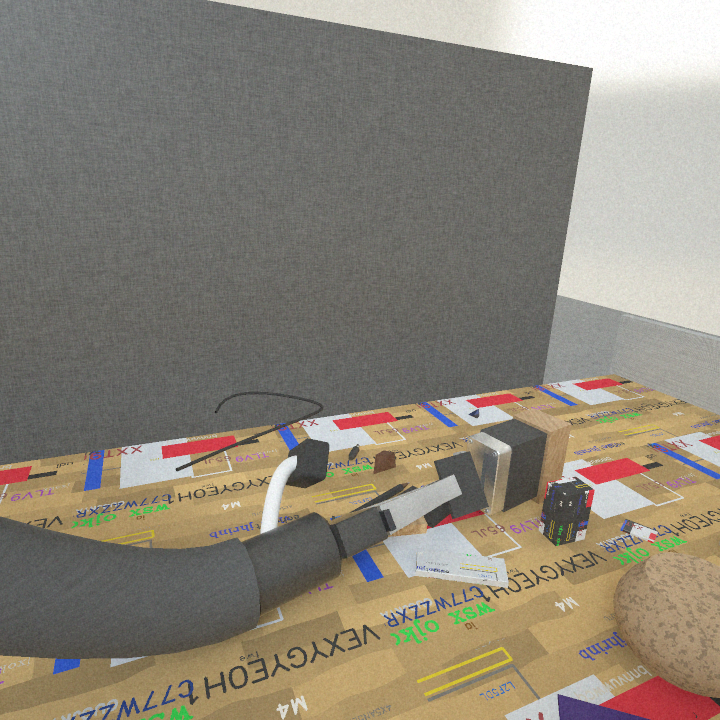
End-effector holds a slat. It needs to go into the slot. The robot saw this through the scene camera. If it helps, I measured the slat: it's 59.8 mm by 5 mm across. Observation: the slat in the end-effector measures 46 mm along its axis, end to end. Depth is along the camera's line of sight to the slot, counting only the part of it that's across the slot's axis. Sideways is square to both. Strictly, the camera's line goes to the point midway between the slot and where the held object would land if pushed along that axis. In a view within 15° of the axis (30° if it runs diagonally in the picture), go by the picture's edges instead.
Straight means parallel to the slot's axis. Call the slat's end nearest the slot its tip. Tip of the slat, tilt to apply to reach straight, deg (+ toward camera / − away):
-4°

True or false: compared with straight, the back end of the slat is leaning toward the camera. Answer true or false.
false

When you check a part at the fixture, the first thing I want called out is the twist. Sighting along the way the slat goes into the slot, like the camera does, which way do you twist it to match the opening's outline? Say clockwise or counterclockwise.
clockwise

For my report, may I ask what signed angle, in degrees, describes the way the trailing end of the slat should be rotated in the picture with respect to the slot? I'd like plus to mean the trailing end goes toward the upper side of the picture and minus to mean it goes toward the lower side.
-4°

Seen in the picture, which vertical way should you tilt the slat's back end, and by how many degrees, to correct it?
Down, 4°
